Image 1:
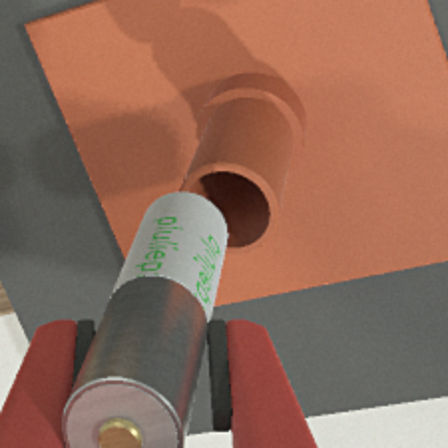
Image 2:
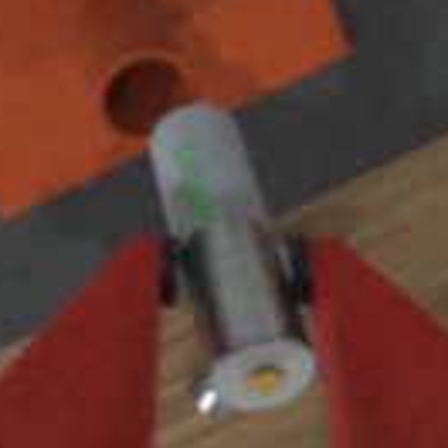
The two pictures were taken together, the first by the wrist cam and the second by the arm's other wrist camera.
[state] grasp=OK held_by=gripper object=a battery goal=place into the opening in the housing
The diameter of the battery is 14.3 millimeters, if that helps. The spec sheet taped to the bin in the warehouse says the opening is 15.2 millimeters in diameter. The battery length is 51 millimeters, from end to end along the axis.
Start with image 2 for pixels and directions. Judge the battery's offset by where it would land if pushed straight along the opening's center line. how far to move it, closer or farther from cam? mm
closer, 3.5 mm
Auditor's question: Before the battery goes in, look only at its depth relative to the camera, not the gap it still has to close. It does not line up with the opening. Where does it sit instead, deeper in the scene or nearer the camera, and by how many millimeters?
Deeper in the scene, 3.5 mm
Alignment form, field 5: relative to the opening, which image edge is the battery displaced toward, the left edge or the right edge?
Right edge
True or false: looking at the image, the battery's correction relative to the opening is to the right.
False
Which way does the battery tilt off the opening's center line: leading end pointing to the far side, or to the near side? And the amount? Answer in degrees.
4° to the near side
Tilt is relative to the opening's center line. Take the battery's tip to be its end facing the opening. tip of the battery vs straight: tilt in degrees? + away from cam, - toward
-4°
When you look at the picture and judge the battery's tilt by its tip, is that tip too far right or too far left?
The tip is too far right.
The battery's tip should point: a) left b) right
a
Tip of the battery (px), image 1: (184, 231)
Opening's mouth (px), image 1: (227, 210)
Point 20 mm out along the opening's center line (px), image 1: (206, 276)
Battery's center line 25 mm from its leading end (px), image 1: (158, 314)
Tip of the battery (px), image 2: (194, 139)
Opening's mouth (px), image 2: (147, 98)
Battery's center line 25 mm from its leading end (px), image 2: (225, 244)
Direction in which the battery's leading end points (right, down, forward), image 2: [-0.18, -0.65, 0.74]
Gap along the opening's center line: 11.2 mm
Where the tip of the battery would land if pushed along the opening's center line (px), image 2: (178, 104)
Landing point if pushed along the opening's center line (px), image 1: (197, 197)
